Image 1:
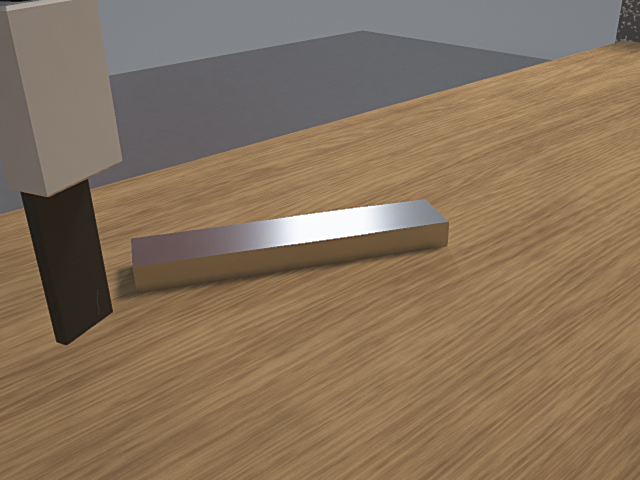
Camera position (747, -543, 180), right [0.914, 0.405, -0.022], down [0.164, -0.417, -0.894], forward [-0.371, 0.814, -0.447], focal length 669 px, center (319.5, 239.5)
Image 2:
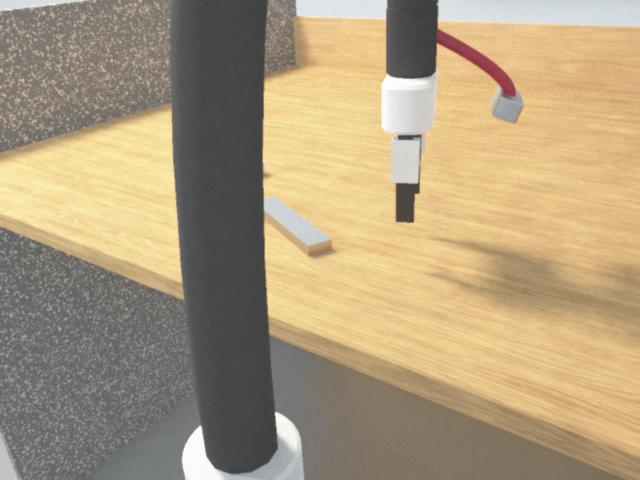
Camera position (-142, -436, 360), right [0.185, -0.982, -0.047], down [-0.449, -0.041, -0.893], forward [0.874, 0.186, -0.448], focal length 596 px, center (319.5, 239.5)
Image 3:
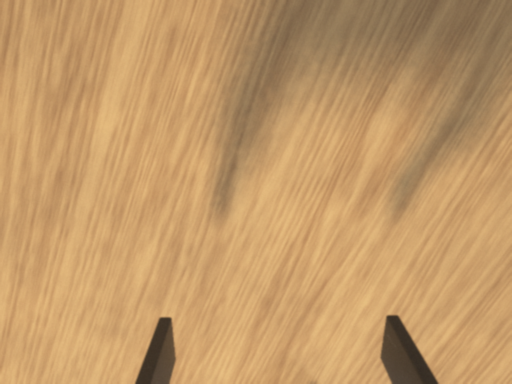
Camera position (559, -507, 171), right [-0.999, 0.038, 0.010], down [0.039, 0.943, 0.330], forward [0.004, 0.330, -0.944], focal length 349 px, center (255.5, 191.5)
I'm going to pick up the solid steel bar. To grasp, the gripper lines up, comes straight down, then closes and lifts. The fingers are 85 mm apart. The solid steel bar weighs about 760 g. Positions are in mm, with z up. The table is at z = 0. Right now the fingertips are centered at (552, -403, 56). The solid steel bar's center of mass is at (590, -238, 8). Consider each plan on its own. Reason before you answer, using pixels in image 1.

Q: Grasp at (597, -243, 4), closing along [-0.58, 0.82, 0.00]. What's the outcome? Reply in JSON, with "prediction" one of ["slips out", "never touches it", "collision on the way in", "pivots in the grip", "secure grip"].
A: Open fingertips: (288, 223) and (314, 291)
Their height above the table: 4 mm
Way in: clear.
The fingers overlap it by 12 mm from their tips.
Width at the pads: 34 mm
Once gripped, the pads press on it head-on.
Weight: about 760 g
Center of mass: (292, 242), 3 mm horizontally from the middle of where it's gripped
The pads can hold that.
Answer: {"prediction": "secure grip"}

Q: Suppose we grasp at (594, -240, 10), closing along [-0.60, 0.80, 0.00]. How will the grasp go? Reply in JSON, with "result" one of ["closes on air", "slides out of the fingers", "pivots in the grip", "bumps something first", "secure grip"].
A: Open fingertips: (282, 211) and (312, 277)
Their height above the table: 10 mm
Way in: clear.
The fingers overlap it by 6 mm from their tips.
Width at the pads: 34 mm
Once gripped, the pads press on it head-on.
Weight: about 760 g
Center of mass: (292, 242), 2 mm horizontally from the middle of where it's gripped
The pads can hold that.
Answer: {"result": "secure grip"}

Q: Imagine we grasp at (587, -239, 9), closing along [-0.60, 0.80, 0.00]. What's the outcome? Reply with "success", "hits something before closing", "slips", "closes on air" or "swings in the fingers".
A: Open fingertips: (273, 210) and (301, 275)
Their height above the table: 9 mm
Way in: clear.
The fingers overlap it by 7 mm from their tips.
Width at the pads: 35 mm
Once gripped, the pads press on it head-on.
Weight: about 760 g
Center of mass: (292, 242), 4 mm horizontally from the middle of where it's gripped
The pads can hold that.
Answer: success

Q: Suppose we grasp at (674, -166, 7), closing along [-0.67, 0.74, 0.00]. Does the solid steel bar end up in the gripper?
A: Open fingertips: (434, 192) and (503, 247)
Their height above the table: 7 mm
Way in: clear.
Between the pads: nothing. They close 10 mm to the side of it.
Answer: No.

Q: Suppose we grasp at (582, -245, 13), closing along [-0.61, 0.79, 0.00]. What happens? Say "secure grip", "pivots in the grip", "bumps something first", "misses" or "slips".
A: Open fingertips: (261, 208) and (287, 273)
Their height above the table: 13 mm
Way in: clear.
The fingers overlap it by 3 mm from their tips.
Width at the pads: 34 mm
Once gripped, the pads press on it head-on.
Weight: about 760 g
Center of mass: (292, 242), 11 mm horizontally from the middle of where it's gripped
The pads can hold that.
Answer: secure grip
